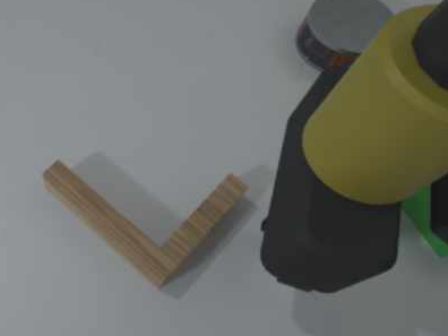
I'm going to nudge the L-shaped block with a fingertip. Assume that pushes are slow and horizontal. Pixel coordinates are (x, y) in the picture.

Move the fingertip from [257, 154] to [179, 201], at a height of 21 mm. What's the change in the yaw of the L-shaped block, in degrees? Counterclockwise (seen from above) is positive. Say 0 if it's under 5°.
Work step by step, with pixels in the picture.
In the picture, it goes mostly left.
The center of mass is at [145, 223].
The push's line passes through the center of mass.
Pushing left, through the center of mass, slides it with almost no turn.
Answer: 0
